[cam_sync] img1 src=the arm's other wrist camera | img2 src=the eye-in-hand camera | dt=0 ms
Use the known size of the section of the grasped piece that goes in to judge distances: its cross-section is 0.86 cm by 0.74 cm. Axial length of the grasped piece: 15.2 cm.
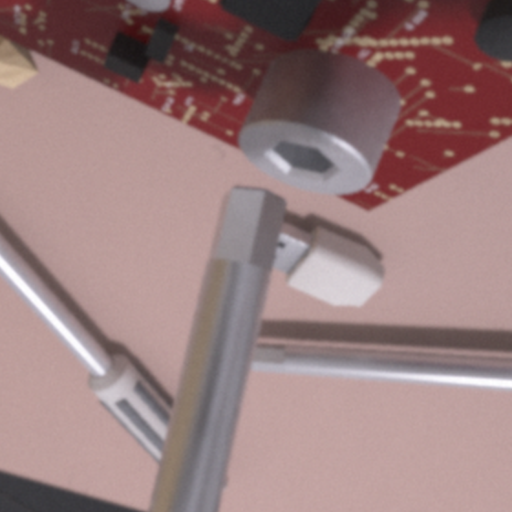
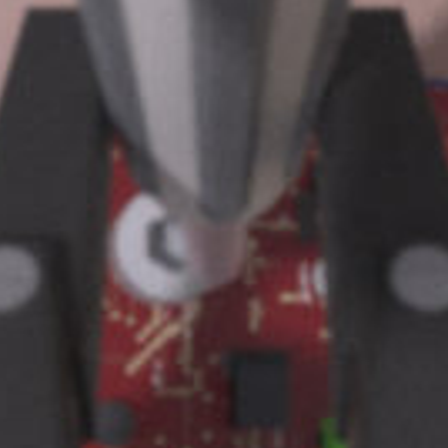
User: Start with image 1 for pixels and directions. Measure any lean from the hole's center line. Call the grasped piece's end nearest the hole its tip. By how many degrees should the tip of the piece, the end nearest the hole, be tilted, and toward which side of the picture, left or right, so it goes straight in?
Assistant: 10.5° to the right
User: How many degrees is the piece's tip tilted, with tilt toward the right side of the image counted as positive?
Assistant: -10.5°
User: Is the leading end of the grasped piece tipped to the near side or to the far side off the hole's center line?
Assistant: near side
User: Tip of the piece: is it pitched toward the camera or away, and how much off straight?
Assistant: Toward, 4.6°
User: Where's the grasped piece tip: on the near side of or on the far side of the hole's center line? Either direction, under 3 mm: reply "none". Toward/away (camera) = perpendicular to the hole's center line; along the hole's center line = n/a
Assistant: near side
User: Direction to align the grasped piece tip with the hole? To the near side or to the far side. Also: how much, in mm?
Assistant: far side, 5 mm
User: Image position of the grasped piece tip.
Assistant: (255, 195)
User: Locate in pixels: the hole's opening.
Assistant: (301, 161)
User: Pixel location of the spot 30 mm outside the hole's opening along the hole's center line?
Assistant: (215, 357)
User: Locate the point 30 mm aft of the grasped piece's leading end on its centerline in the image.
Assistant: (204, 419)
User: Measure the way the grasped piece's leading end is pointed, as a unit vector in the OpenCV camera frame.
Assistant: [0.24, -0.97, 0.09]
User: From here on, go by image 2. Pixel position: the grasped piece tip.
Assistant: (214, 262)
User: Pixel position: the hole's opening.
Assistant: (174, 241)
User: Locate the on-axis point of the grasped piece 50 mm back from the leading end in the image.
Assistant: (213, 200)
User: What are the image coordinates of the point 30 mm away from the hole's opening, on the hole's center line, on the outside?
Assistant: (210, 216)
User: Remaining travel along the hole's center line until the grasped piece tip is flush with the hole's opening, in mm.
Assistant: 9 mm
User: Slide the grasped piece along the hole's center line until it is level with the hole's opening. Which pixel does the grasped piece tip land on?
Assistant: (203, 267)
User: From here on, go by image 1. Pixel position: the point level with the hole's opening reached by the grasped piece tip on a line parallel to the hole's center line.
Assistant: (281, 136)
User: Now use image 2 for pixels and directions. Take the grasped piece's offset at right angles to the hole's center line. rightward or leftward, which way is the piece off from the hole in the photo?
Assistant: rightward
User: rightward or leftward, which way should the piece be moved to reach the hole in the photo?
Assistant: leftward
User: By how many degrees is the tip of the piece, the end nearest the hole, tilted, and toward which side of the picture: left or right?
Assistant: 11.2° to the right
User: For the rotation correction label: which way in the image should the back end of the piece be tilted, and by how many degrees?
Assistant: Right, 11.2°
